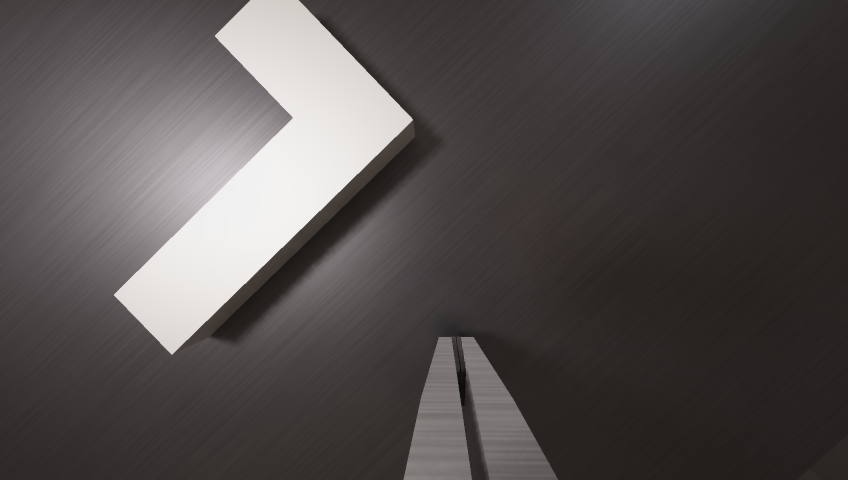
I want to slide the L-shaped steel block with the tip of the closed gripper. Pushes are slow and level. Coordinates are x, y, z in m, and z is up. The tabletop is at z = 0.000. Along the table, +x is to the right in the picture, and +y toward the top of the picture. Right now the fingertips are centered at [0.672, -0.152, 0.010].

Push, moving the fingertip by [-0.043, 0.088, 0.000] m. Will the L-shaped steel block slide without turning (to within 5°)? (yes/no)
no
